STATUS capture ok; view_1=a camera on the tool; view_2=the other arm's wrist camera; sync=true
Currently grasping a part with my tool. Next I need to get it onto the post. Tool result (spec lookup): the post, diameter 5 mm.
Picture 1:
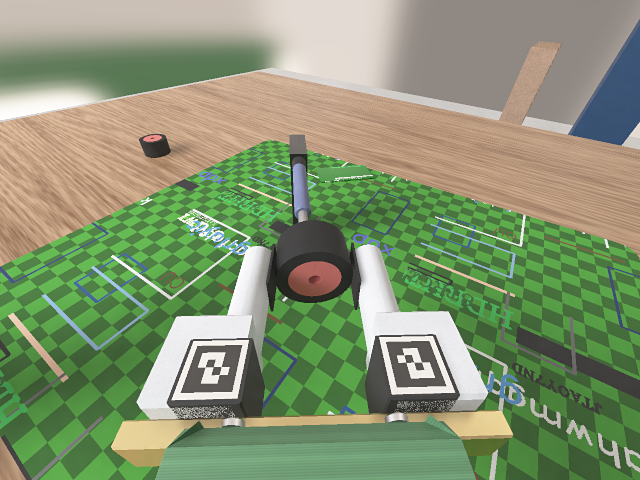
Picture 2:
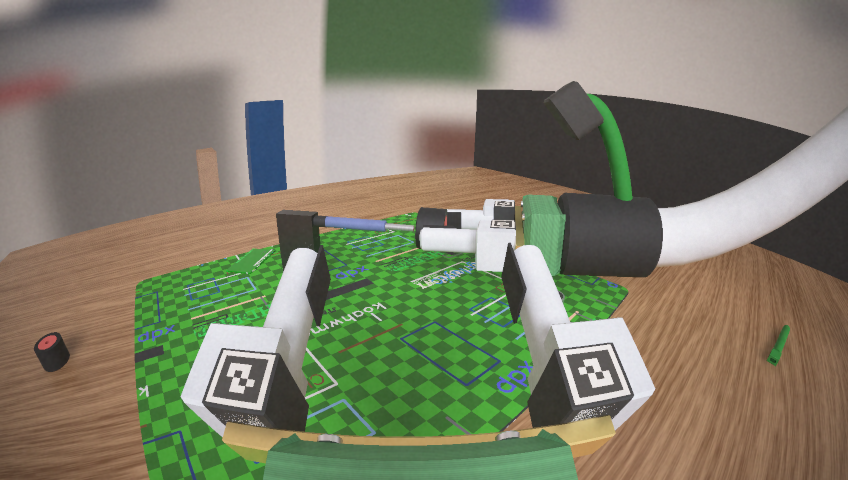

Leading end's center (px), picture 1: [311, 246]
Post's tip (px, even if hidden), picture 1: [305, 241]
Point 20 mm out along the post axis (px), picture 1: [307, 272]
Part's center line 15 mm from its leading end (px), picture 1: [313, 269]
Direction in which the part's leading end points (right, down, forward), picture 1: [-0.09, -0.66, 0.74]
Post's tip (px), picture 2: [413, 228]
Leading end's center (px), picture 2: [419, 227]
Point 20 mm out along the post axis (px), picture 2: [439, 230]
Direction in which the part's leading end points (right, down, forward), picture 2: [-0.98, -0.09, 0.15]
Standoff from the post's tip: 3.6 mm
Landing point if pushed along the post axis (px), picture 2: [414, 227]
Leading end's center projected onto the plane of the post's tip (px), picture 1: [310, 241]

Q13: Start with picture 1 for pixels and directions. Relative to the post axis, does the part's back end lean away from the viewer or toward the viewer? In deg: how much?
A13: 0 degrees

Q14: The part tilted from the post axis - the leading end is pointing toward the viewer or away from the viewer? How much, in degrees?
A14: 0 degrees
